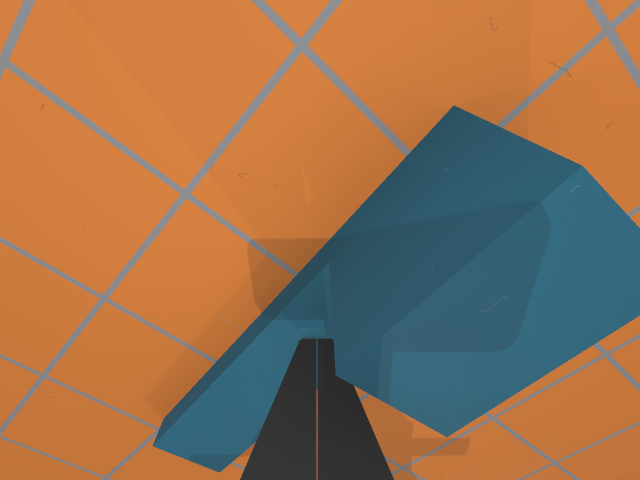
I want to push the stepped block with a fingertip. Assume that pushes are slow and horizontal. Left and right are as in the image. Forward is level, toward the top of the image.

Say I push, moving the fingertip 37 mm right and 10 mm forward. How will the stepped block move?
It slides, and turns counterclockwise by about 10° (seen from above).
